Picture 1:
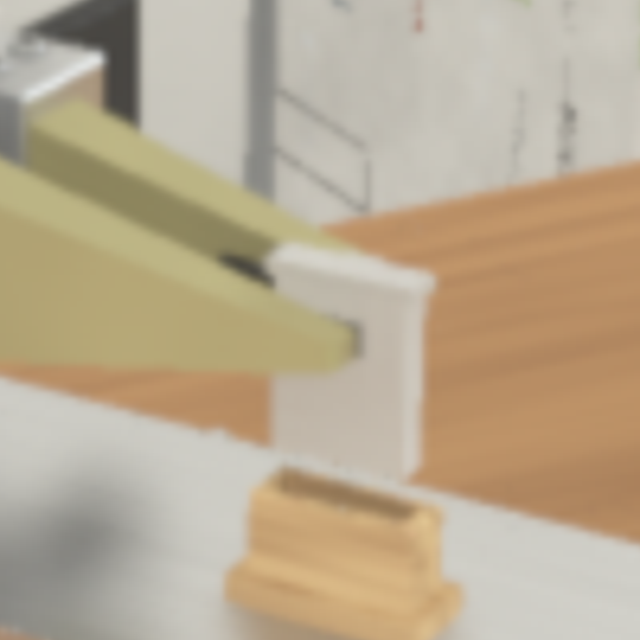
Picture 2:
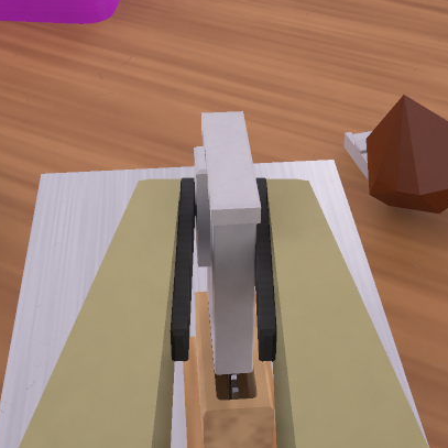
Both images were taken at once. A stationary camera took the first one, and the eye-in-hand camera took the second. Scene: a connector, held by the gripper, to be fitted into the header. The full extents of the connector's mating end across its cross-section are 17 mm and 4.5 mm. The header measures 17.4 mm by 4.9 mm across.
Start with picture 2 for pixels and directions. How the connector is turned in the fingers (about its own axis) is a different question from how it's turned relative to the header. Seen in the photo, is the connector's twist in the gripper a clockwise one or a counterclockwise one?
It's a counterclockwise twist.

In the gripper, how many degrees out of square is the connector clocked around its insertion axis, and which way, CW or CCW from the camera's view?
4° CCW

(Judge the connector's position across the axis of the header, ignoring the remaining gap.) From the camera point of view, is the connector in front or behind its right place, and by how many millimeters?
In front, 0.6 mm

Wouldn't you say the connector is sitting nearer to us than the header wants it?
Yes

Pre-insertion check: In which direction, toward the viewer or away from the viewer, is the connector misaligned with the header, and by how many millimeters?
Toward the viewer, 0.6 mm
